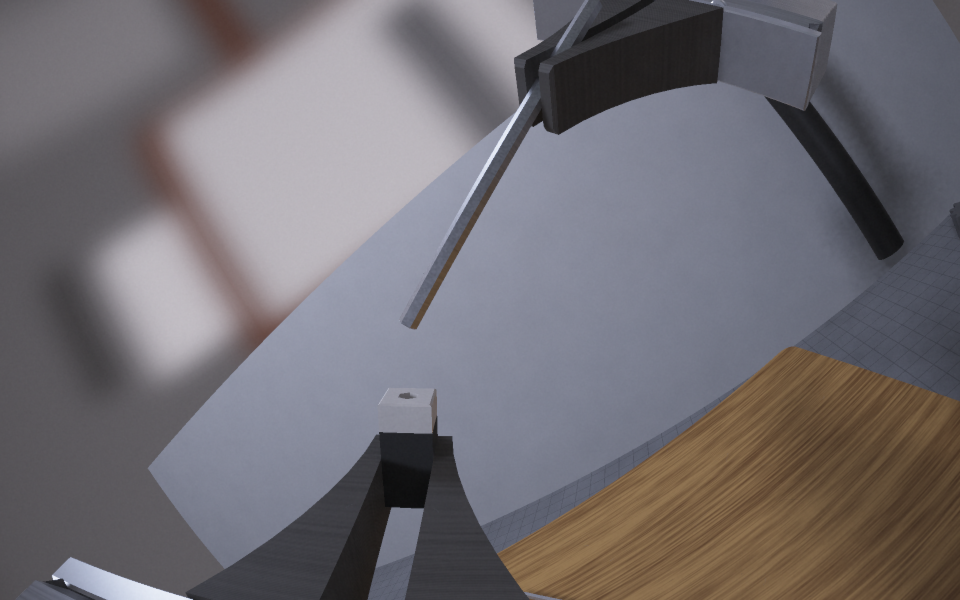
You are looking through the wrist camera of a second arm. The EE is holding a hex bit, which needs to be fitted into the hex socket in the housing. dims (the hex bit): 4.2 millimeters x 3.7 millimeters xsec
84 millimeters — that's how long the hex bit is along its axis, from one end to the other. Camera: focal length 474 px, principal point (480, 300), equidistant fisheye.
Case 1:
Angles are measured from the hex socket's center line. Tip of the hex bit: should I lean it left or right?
Right.
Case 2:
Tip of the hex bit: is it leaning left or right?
Left.
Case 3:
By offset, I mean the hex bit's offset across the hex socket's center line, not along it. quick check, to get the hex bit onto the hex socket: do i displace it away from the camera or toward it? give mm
toward the camera, 2 mm
